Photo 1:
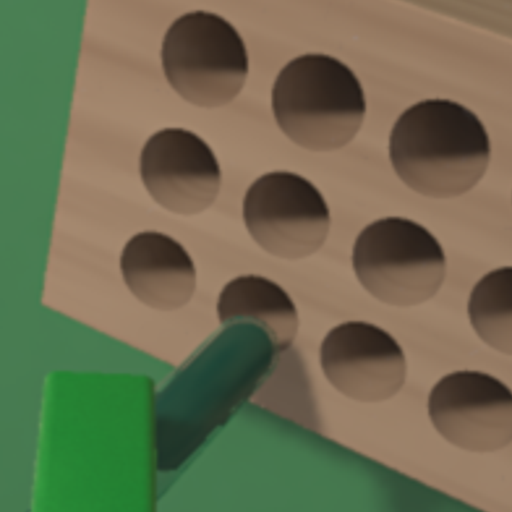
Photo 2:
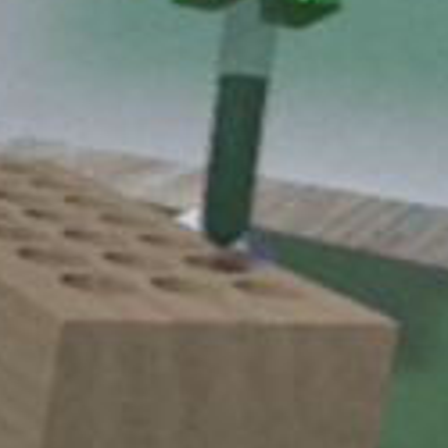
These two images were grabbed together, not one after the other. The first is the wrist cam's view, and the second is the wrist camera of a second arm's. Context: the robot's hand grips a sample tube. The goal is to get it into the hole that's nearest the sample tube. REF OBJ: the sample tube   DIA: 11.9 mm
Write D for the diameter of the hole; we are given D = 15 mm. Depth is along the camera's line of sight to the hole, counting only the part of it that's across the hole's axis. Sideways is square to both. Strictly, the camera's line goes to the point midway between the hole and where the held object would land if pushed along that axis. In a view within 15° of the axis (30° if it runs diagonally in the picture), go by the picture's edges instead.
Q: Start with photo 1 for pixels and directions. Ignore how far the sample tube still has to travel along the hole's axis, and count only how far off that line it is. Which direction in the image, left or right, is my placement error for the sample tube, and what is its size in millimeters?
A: Right, 2.6 mm
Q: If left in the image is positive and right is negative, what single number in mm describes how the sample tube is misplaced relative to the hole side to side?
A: -2.6 mm
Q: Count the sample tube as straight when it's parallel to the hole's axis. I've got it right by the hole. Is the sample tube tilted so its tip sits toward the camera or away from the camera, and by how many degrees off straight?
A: Tip away from the camera, 3°
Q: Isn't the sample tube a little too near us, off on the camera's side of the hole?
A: No
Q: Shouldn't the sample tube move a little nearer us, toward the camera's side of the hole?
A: Yes
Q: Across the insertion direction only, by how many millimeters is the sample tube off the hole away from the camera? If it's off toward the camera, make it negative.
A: +0.9 mm
